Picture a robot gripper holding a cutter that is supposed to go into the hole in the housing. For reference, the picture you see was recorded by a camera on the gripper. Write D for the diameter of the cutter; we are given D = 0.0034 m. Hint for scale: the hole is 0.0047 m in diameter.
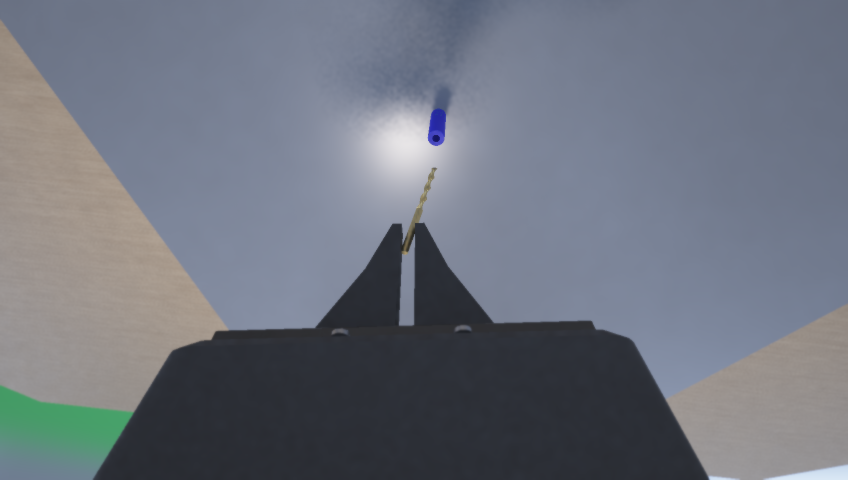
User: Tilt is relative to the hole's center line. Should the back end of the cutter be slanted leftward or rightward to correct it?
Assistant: It should be slanted rightward.

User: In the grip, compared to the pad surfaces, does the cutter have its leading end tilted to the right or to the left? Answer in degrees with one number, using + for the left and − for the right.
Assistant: -15

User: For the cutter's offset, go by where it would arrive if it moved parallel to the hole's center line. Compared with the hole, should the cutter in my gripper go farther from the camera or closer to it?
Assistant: It should go closer to the camera.

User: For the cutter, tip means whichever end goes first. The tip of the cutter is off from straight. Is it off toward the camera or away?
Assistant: toward

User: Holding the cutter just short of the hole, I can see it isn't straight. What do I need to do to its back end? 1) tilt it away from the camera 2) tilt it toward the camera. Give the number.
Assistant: 2
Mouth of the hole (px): (436, 138)
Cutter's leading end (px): (434, 168)
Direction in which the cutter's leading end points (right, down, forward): [0.24, -0.75, 0.62]
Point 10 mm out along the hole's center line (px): (435, 146)
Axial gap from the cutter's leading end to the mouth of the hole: 29.8 mm
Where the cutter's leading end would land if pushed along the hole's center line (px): (437, 141)
